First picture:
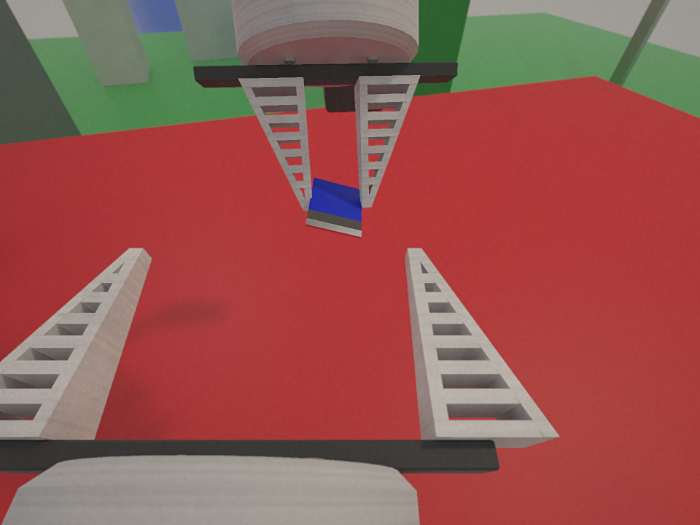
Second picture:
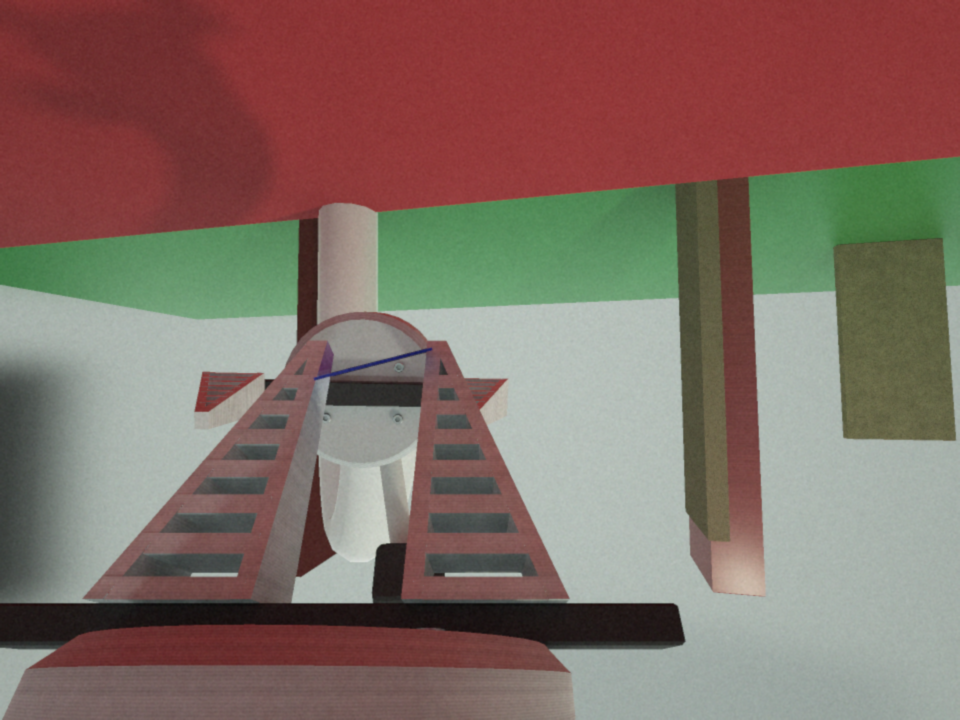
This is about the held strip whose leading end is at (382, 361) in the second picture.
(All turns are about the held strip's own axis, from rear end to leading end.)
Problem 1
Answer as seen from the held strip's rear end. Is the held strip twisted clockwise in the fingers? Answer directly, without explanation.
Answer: no

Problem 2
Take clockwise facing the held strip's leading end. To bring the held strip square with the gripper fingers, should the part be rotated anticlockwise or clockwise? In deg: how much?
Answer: 15 degrees anticlockwise

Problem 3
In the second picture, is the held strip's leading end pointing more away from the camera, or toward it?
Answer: away
